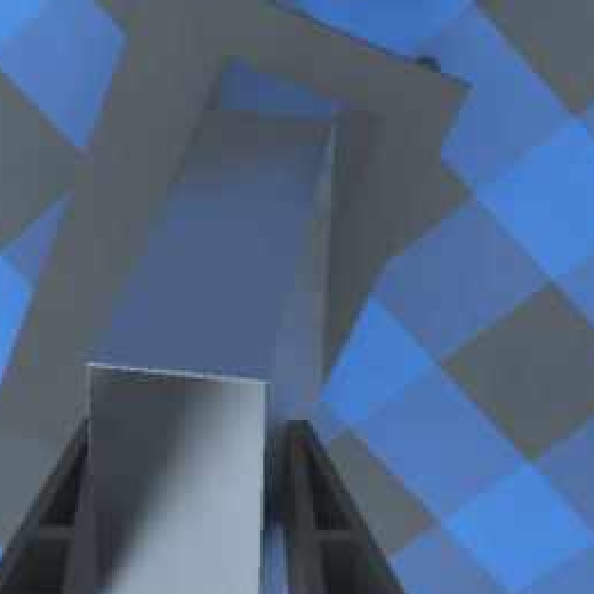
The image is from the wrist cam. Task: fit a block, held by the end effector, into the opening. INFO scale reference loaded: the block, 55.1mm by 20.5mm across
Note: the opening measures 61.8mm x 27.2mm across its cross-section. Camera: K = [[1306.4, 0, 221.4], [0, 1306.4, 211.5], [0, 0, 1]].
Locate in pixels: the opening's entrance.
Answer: (241, 240)
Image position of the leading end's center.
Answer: (269, 260)
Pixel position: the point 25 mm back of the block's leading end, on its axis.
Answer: (247, 332)
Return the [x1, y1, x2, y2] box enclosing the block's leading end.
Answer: [210, 109, 335, 398]
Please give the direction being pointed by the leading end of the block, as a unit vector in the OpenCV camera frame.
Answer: [0.17, -0.43, 0.89]
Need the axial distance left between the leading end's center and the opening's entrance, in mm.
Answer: 9 mm
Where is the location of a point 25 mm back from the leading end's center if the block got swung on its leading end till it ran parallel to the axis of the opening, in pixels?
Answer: (252, 322)
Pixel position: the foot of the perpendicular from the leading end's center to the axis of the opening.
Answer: (234, 260)
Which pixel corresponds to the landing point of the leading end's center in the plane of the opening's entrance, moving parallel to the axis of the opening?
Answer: (274, 239)
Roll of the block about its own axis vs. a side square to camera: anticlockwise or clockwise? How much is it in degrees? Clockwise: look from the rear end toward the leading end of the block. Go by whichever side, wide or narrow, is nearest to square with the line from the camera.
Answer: anticlockwise, 13.4°
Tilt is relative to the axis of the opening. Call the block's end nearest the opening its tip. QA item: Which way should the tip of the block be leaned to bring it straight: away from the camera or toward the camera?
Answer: The tip should be leaned 4.8° away from the camera.
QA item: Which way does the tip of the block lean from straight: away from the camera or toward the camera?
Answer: The tip leans 4.8° toward the camera.
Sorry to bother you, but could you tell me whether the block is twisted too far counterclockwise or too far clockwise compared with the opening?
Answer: Counterclockwise
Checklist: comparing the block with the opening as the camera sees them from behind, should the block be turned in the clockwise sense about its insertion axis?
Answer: Yes
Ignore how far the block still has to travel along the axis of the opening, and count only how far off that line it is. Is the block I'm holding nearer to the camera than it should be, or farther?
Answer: It's nearer than it should be.
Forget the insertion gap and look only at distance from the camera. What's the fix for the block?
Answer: Move it away from the camera.
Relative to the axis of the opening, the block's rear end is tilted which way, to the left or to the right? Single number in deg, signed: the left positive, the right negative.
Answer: 0.7
